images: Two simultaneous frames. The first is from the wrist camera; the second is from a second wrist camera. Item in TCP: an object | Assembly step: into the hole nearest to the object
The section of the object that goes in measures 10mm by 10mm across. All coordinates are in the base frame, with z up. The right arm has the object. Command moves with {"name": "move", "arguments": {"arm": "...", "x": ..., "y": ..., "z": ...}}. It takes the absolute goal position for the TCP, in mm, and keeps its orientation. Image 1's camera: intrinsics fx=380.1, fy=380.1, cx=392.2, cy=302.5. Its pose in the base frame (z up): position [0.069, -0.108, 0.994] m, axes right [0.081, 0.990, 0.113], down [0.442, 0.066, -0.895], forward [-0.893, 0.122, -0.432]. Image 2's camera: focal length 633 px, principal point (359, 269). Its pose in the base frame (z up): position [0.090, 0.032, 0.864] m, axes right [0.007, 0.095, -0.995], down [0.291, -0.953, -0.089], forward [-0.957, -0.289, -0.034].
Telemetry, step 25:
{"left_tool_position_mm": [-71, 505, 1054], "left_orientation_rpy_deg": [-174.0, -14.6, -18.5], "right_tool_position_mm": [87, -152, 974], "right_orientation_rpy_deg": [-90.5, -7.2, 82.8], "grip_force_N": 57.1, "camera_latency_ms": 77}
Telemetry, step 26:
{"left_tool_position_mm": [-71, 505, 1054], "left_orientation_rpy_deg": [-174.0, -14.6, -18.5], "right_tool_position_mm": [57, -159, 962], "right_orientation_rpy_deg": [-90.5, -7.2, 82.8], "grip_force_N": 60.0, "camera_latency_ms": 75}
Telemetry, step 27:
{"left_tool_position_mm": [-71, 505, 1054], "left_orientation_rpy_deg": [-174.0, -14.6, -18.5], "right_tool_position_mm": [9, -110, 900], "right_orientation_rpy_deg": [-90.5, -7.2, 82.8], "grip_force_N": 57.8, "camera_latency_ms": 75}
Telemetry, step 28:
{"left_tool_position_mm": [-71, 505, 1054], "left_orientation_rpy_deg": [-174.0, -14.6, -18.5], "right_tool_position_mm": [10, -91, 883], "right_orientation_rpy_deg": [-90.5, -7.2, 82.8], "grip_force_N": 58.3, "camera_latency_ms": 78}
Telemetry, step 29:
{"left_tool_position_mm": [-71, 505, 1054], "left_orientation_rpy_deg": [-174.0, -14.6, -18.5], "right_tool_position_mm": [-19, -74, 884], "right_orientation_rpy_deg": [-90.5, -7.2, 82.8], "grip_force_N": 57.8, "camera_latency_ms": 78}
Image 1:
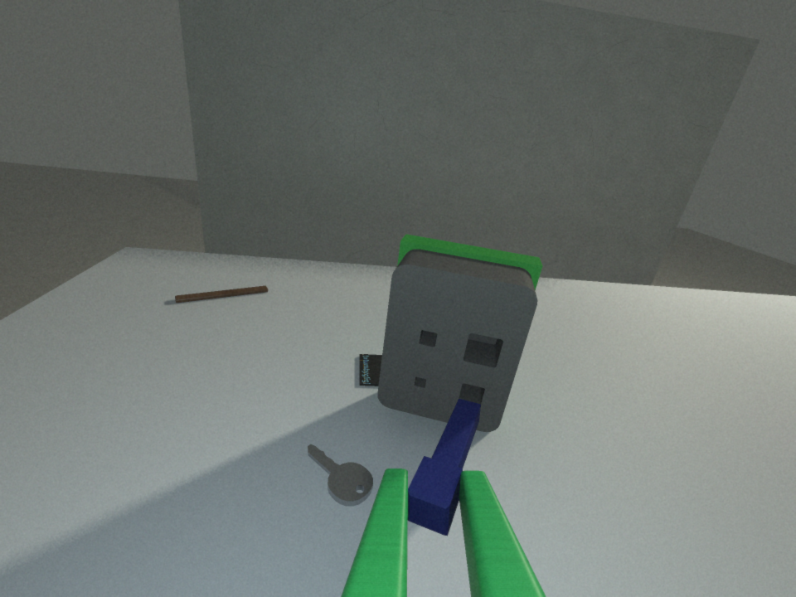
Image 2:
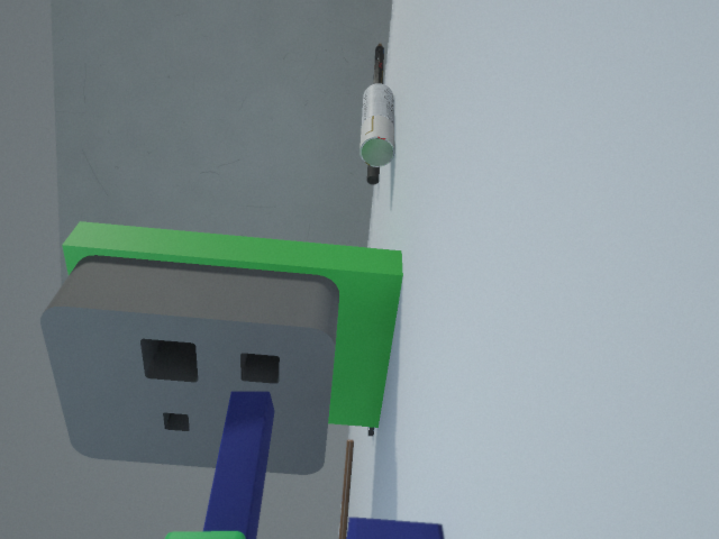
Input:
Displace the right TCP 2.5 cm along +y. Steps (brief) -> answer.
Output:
Now at [-19, -74, 884]
Move by [0, 25, 0]
x: -19 + 0 = -19
y: -74 + 25 = -49
z: 884 + 0 = 884
So: {"name": "move", "arguments": {"arm": "right", "x": -19, "y": -49, "z": 884}}
